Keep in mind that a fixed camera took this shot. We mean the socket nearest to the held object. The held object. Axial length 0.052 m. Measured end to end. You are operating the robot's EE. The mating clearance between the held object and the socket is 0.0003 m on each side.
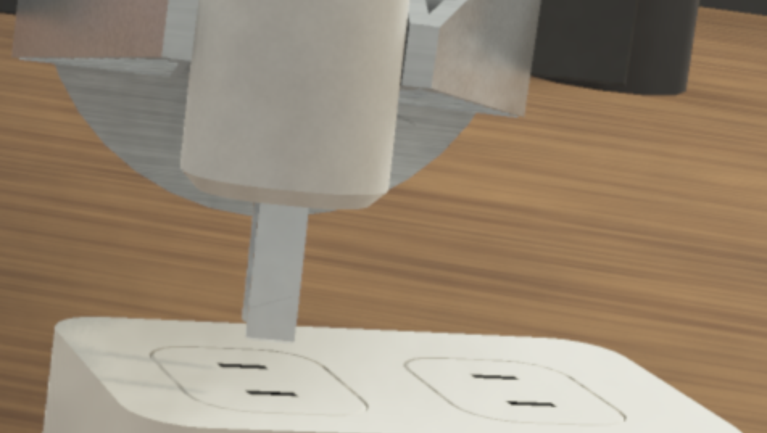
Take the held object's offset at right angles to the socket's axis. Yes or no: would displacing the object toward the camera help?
No
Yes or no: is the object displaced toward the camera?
Yes
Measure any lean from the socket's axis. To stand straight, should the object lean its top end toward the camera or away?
toward
